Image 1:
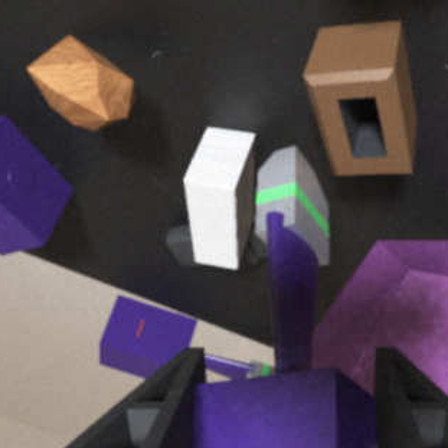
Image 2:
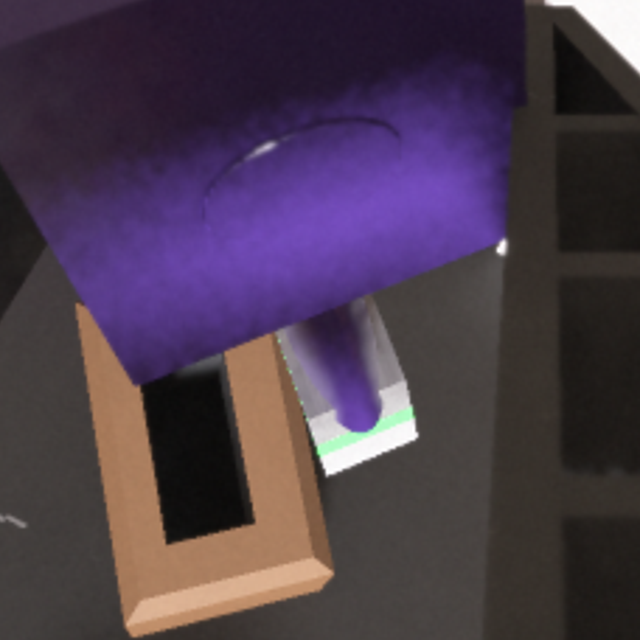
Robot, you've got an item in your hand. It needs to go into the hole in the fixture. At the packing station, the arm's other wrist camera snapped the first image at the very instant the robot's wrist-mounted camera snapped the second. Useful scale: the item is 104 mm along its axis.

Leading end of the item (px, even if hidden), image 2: (346, 394)
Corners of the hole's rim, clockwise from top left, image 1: (337, 99), (375, 96), (387, 157), (352, 158)
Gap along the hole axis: 12.1 mm
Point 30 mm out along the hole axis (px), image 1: (347, 213)
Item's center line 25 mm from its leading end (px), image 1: (294, 248)
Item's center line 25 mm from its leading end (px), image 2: (320, 304)
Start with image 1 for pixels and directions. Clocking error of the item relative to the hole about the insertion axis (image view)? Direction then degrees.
CCW 8 deg
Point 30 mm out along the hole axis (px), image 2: (194, 391)
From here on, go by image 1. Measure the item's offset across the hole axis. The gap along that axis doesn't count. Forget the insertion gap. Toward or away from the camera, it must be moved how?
Toward the camera
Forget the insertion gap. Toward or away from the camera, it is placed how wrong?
Too far away from the camera
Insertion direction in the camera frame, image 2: [-0.18, 0.40, 0.90]
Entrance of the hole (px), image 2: (194, 440)
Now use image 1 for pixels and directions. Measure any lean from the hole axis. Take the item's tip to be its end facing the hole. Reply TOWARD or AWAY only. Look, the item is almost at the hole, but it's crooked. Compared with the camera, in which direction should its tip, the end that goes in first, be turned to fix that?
AWAY
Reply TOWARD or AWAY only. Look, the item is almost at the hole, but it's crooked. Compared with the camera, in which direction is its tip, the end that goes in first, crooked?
TOWARD
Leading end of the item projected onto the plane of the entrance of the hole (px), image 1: (304, 131)
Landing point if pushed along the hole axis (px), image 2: (338, 413)
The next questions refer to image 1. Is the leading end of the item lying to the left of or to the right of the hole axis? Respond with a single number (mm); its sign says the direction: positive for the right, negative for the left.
-14.7
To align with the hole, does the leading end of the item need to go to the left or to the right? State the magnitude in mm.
14.7 mm right
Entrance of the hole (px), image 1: (363, 129)
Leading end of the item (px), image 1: (295, 161)
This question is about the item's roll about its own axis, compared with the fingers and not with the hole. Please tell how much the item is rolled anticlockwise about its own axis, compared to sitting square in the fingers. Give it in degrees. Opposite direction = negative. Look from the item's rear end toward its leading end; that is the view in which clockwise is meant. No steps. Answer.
23
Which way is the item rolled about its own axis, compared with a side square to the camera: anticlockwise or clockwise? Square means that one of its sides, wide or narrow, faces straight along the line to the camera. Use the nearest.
Anticlockwise
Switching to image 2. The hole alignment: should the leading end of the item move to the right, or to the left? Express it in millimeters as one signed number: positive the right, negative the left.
-15.3
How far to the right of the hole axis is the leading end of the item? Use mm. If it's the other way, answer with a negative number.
15.3
